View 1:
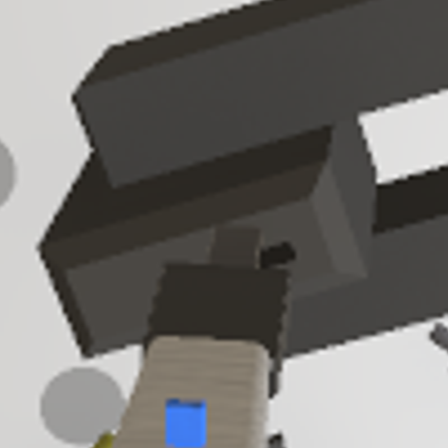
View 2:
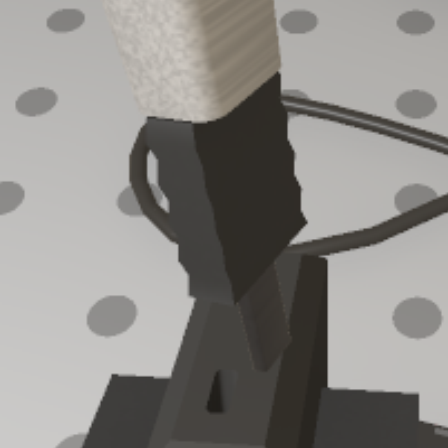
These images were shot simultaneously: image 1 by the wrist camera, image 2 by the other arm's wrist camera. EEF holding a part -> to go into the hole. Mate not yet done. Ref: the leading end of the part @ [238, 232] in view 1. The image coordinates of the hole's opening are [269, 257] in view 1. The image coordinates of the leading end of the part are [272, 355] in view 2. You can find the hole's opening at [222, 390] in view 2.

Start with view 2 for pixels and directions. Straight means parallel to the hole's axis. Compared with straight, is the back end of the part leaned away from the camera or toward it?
Away from the camera

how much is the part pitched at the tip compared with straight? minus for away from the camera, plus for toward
+5°

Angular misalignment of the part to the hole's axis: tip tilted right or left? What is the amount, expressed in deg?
right, 8°

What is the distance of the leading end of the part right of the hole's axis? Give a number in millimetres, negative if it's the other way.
4.1

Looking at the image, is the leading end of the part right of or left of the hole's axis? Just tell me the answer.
right
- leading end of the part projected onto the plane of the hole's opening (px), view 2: [274, 383]
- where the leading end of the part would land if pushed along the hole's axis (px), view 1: [242, 220]

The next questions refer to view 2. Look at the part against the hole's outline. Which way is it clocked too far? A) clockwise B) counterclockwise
A

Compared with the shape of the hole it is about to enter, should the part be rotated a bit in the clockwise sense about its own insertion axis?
No
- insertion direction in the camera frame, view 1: [0.02, -0.43, 0.90]
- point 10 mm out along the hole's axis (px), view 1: [259, 298]
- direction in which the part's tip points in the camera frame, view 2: [0.10, 0.83, 0.55]
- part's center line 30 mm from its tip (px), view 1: [198, 426]

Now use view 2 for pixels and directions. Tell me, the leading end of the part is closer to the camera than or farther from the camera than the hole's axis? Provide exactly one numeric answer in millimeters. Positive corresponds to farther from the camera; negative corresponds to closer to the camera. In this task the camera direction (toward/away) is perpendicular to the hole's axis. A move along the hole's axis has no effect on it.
0.2

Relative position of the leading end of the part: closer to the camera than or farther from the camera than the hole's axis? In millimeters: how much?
farther, 0.2 mm

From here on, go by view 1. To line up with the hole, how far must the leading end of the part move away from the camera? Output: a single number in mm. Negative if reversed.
2.7

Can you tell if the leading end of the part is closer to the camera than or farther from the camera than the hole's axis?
closer
